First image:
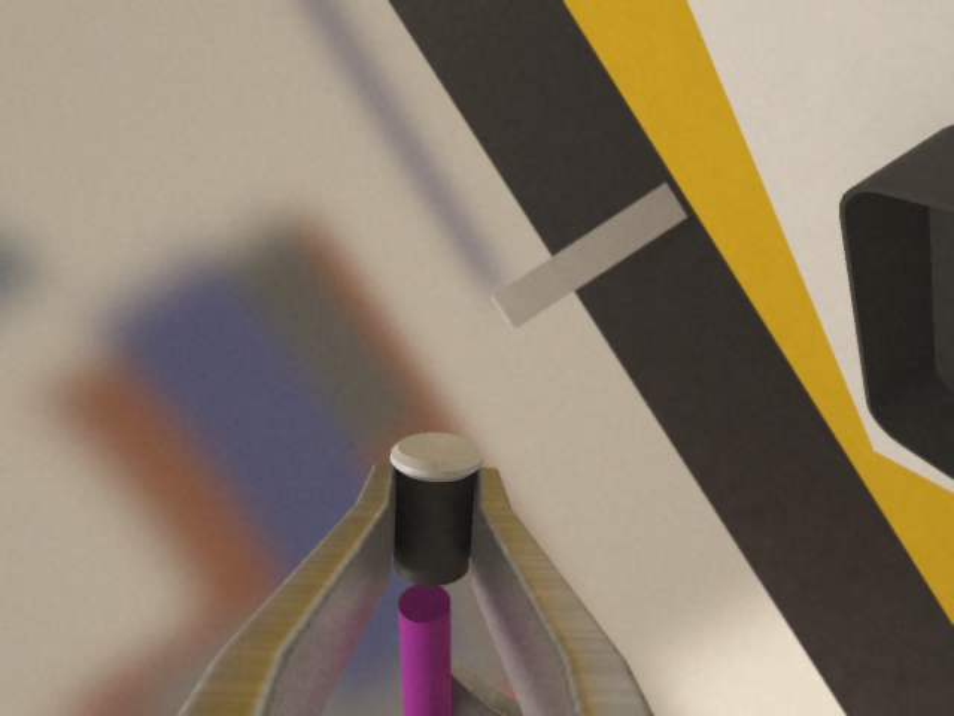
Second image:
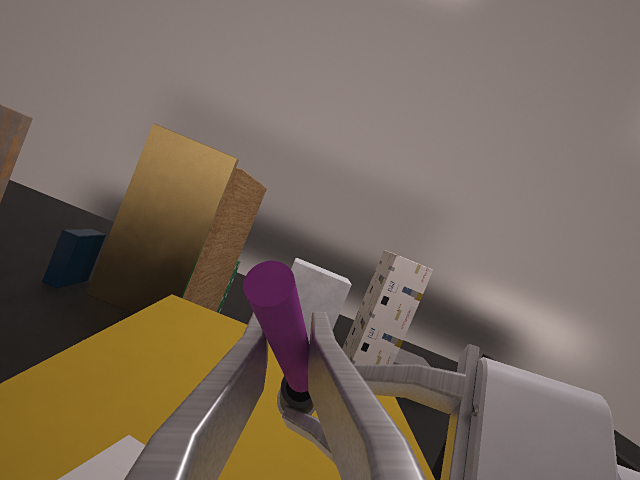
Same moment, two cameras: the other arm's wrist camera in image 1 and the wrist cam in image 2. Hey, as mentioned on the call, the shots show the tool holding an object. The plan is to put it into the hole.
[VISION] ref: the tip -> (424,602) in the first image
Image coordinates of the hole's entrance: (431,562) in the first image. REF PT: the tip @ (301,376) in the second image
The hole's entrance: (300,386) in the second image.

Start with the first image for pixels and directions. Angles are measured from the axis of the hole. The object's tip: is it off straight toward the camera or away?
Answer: Toward, by 9°.
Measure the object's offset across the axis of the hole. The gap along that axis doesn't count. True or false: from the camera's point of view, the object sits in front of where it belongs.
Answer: False
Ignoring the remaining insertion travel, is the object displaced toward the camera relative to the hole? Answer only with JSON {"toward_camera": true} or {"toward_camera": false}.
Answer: {"toward_camera": false}
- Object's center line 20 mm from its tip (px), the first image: (426,659)
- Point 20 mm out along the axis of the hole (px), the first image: (428,632)
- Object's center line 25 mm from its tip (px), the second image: (295,360)
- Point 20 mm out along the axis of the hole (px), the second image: (303,375)
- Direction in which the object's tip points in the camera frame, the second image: [0.06, 0.57, 0.82]
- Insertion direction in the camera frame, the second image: [-0.10, 0.57, 0.81]
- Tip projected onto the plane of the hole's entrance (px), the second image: (300,383)
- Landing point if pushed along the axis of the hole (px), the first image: (426,560)
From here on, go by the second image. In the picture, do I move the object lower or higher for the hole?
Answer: Move it lower in the picture.
